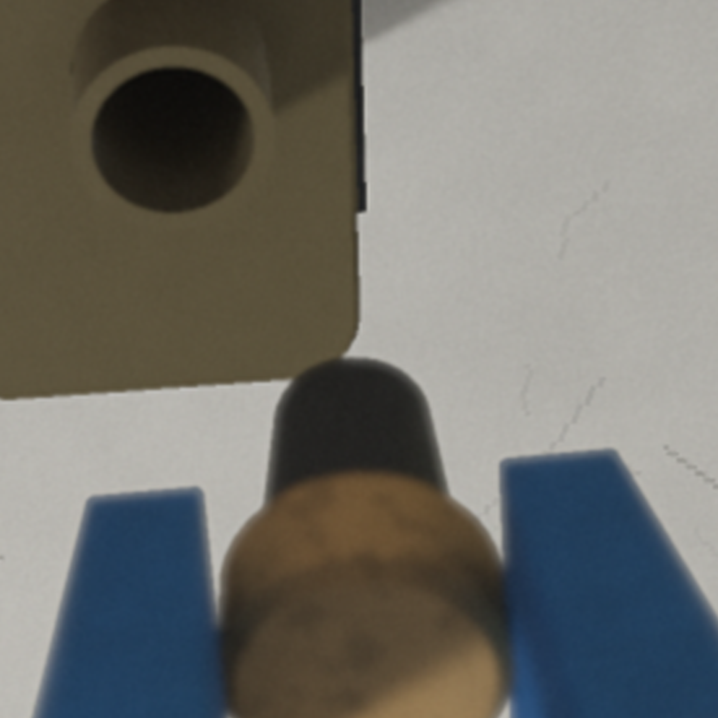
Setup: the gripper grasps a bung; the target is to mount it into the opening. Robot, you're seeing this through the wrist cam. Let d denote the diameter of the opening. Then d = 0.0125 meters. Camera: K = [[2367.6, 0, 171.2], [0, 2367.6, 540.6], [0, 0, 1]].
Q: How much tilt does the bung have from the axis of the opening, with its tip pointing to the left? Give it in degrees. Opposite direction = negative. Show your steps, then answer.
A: Tip at (352, 422)
20 mm back along its center line: (363, 626)
If it were straight, that would be at (380, 625)
The difference has a component of 17.4 px to the left
At about 17.87 px/mm, that's 17.4 / 17.87 = 1.0 mm
Its rear end leans asin(1.0 / 20) = 3° that way, so its tip points to the right
Answer: -3
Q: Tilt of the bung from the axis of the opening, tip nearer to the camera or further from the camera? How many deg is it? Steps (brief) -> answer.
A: Tip at (352, 422)
20 mm back along its center line: (363, 626)
If it were straight, that would be at (380, 625)
The difference has a component of 0.0 px nearer to the camera
At about 13.72 px/mm, that's 0.0 / 13.72 = 0.0 mm
Its rear end leans asin(0.0 / 20) = 0° that way
Answer: 0°
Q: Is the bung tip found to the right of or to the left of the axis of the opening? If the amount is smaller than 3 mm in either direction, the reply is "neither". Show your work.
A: Tip at (352, 422), opening at (172, 141)
Gap along the axis ≈ 38.8 mm
Pushed straight in, it lands at (311, 132)
Its miss has a component of 139.1 px to the right
Scale that way ≈ 13.19 px/mm
Offset = 139.1 / 13.19 = 10.5 mm
Answer: Right
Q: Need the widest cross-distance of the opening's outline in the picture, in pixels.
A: 164 px
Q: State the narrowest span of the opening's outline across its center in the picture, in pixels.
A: 146 px
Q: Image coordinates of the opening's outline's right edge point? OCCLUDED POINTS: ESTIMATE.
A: (254, 133)
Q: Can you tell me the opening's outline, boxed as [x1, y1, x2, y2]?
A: [90, 66, 254, 213]
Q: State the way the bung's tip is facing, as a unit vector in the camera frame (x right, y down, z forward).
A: [0.03, -0.61, 0.79]
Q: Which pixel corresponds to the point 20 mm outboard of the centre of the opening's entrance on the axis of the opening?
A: (178, 277)
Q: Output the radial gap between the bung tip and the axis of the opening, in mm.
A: 10.5 mm
